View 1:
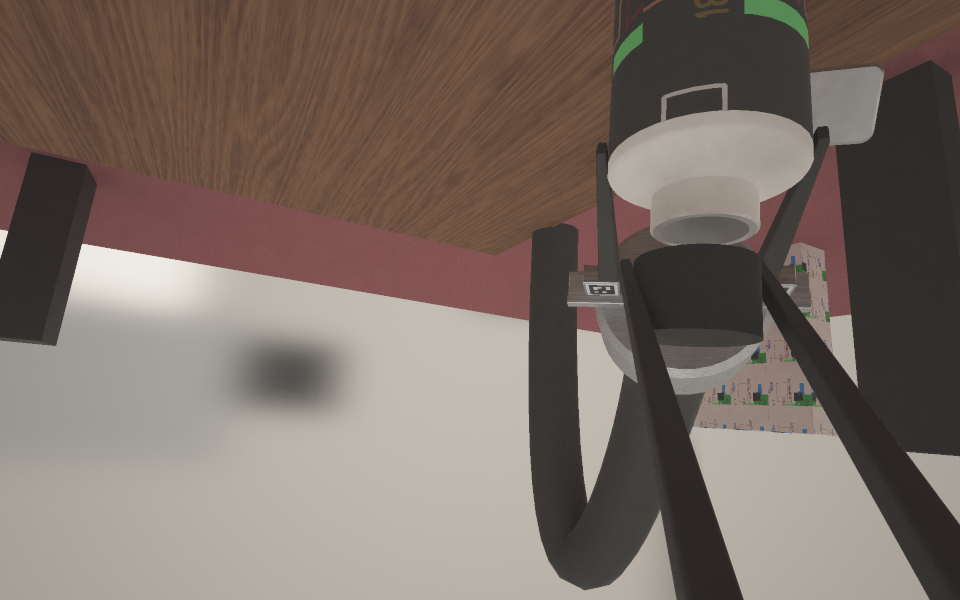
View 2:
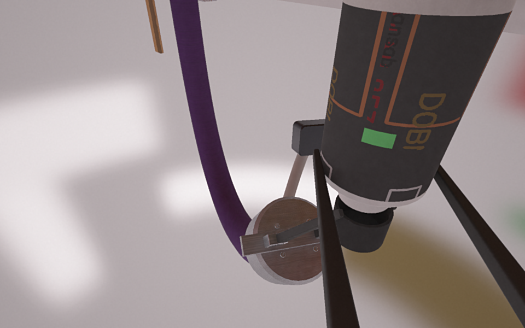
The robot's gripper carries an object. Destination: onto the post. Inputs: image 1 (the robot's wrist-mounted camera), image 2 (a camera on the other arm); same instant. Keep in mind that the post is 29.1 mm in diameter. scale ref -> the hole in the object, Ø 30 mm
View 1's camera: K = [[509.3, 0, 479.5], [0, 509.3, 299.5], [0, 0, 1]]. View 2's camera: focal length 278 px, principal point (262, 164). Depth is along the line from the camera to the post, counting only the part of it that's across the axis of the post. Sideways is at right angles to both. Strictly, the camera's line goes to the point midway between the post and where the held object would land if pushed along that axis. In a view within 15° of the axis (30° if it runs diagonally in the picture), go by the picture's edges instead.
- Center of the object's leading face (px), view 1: (694, 262)
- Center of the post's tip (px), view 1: (703, 232)
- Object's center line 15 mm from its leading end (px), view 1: (694, 313)
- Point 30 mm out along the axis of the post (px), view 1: (702, 334)
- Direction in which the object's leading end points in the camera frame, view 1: [0.08, -0.98, 0.20]
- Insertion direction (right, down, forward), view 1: [0.09, -0.97, 0.21]
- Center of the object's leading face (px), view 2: (363, 205)
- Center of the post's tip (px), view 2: (363, 195)
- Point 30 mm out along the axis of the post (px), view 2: (353, 229)
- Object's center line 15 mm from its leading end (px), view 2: (358, 223)
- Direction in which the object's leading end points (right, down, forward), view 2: [0.01, -0.81, -0.58]
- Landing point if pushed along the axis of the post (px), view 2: (367, 194)
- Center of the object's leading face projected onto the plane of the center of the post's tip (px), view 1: (694, 231)

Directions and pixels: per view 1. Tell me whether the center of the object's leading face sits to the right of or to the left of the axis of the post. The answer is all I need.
Left

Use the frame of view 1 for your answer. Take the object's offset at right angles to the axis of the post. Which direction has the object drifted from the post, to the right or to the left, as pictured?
It has drifted to the left.

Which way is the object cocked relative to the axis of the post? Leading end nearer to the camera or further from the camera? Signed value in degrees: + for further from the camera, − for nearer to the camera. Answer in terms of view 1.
-1

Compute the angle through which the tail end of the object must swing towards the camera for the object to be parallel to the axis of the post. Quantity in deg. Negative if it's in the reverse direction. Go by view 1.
1
